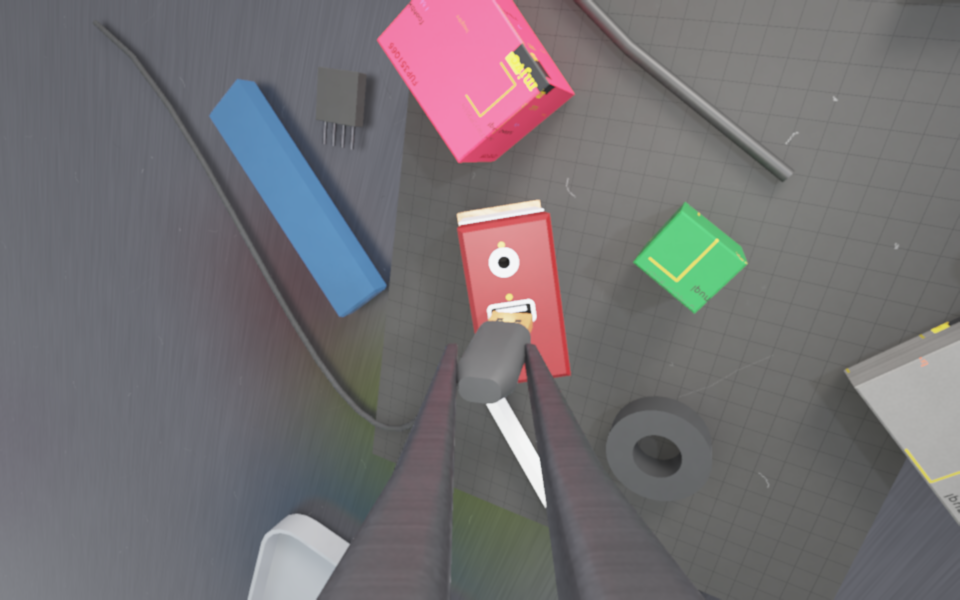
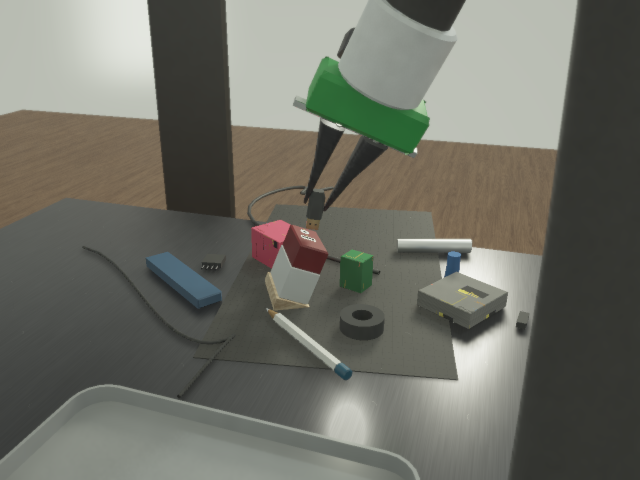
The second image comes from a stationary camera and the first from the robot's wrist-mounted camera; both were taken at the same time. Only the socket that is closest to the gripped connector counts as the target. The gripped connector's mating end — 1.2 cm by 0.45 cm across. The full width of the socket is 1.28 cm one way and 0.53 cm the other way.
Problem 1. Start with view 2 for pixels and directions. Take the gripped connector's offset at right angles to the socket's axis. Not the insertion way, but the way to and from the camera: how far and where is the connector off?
0.7 mm too far from the camera

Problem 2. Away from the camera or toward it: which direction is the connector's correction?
Toward the camera.

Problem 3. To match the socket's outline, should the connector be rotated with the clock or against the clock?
against

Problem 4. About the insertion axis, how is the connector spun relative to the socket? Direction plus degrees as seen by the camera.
CW 10°

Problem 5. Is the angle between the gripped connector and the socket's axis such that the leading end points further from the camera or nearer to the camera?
further

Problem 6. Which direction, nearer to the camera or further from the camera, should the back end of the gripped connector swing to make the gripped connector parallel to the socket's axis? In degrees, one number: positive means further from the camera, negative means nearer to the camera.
13

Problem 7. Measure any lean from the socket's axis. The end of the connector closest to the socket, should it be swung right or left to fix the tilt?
It should be swung left.

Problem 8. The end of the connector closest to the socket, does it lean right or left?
It leans right.
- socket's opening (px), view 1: x=511, y=313
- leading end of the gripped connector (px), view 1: x=512, y=319
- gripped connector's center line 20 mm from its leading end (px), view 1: x=498, y=350
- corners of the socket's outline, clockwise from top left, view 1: x=490, y=308, x=530, y=302, x=532, y=318, x=493, y=324
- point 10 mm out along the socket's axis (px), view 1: x=513, y=321
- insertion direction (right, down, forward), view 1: [0.03, -0.22, 0.97]
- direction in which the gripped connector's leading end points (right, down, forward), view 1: [0.26, -0.39, 0.88]
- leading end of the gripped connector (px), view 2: x=312, y=228
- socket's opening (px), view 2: x=308, y=238
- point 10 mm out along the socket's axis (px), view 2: x=312, y=229
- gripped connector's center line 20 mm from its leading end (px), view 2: x=315, y=209
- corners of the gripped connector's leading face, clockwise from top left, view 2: x=305, y=226, x=318, y=228, x=318, y=230, x=305, y=228
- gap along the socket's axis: 10.4 mm
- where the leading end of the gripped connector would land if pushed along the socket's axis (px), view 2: x=308, y=237
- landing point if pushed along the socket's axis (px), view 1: x=511, y=311

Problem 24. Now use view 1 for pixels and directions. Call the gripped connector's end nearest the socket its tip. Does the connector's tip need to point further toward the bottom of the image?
Yes

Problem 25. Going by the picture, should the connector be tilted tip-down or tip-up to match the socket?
tip-down

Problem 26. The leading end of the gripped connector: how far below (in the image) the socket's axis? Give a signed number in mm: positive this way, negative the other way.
-0.7

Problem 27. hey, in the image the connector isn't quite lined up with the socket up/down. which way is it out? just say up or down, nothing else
up
